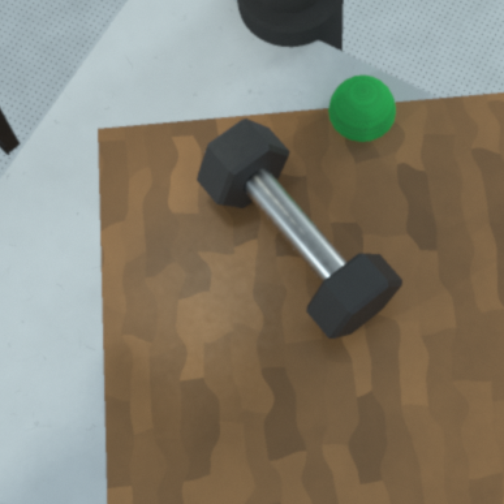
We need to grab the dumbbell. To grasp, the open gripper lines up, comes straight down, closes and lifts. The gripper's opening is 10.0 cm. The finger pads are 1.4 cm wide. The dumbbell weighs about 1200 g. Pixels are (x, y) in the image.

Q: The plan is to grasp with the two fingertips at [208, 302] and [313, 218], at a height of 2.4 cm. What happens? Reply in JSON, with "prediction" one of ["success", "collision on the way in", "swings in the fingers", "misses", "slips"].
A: {"prediction": "success"}
